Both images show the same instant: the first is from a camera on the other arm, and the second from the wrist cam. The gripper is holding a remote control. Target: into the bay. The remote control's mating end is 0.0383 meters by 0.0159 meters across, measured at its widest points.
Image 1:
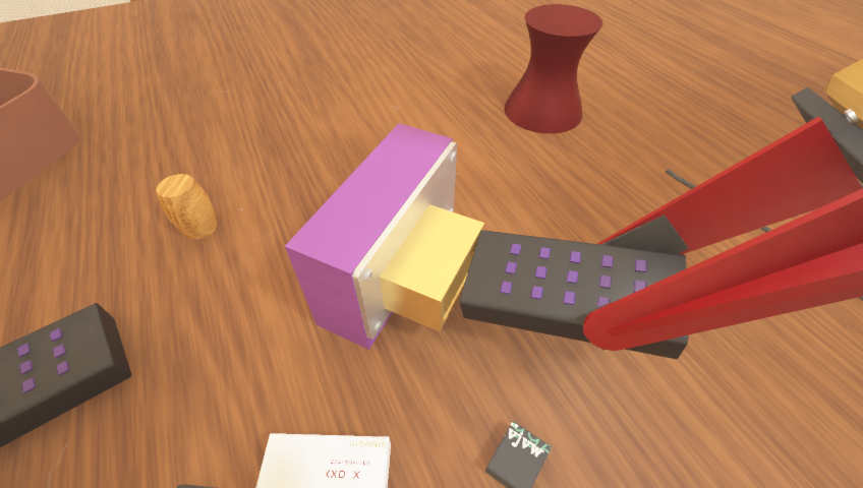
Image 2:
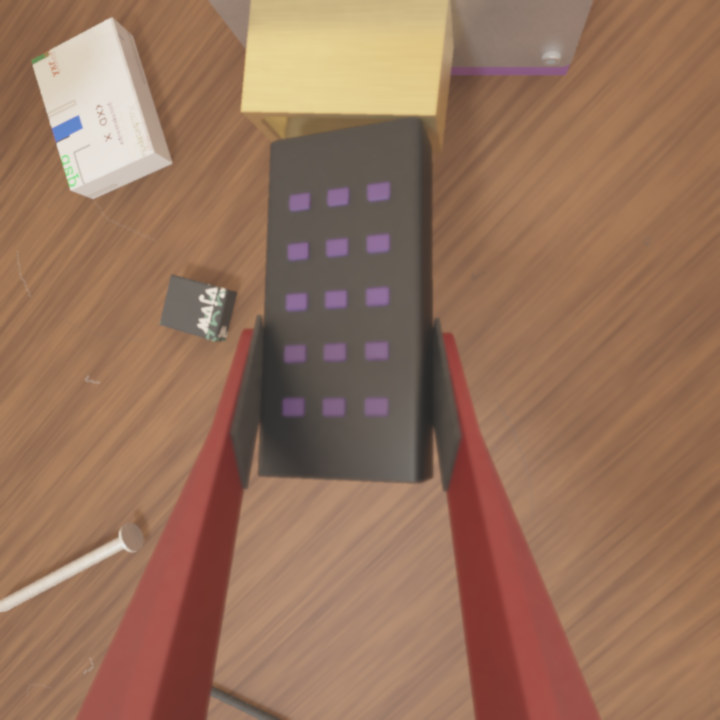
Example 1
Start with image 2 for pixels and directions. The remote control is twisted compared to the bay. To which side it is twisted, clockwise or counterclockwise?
Counterclockwise
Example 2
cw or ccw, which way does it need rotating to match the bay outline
cw
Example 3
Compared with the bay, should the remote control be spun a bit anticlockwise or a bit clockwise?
clockwise
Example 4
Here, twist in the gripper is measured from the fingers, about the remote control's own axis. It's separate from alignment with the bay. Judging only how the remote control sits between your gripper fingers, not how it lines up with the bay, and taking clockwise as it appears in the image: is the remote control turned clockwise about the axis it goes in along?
No
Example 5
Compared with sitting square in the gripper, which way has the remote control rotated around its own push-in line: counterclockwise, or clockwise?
It has rotated counterclockwise, by 19 degrees.
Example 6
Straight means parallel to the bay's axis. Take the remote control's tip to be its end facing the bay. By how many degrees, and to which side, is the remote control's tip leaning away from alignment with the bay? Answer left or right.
4 degrees, left
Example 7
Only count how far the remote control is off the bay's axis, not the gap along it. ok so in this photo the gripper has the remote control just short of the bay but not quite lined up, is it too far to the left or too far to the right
too far to the right
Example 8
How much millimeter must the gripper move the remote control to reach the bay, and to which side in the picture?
1 mm to the left
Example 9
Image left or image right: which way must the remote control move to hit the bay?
Image left
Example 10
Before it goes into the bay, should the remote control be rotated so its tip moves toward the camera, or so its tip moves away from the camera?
It should be rotated so its tip moves toward the camera.
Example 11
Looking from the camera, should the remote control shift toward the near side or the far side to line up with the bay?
Far side
